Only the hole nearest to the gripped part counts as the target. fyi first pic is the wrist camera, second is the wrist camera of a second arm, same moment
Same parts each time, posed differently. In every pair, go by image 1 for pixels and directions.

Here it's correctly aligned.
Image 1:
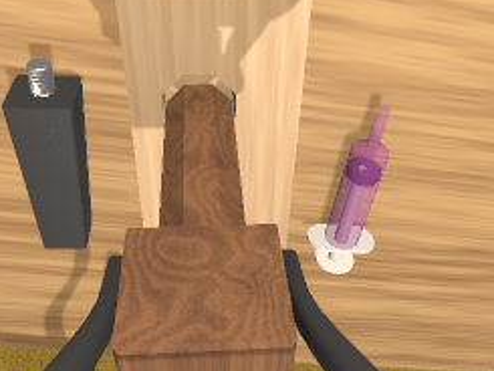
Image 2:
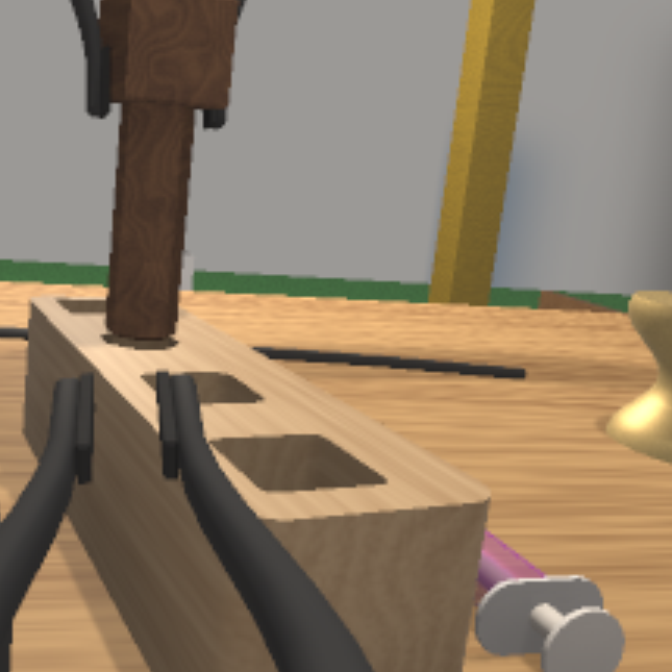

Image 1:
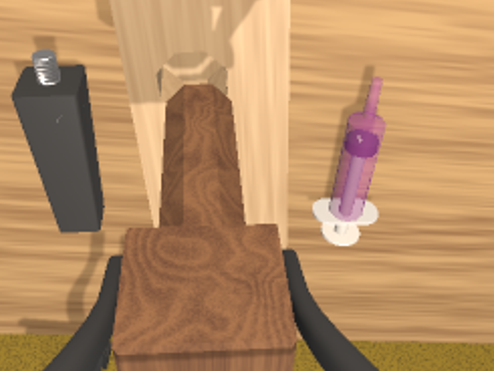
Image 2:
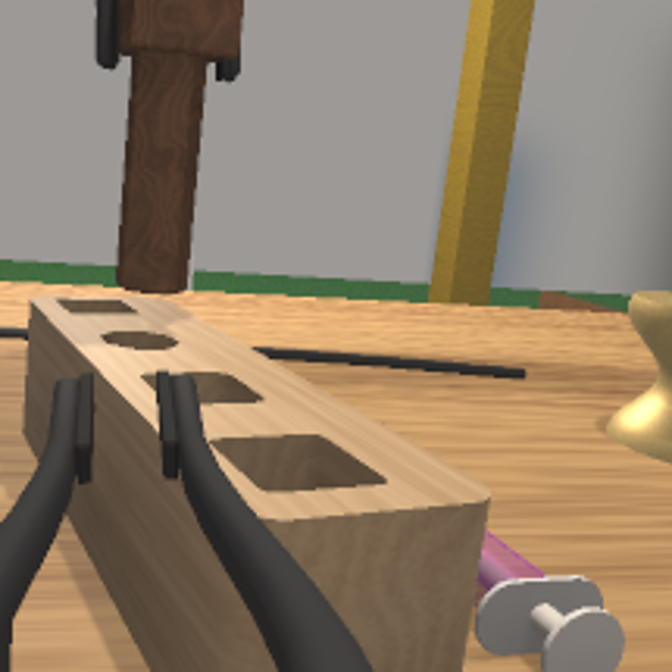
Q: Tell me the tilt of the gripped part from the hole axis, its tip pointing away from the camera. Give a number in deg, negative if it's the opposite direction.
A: 0
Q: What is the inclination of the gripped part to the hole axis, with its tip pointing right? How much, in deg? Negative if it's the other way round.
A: 0
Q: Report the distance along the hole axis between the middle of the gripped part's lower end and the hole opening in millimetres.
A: 17 mm
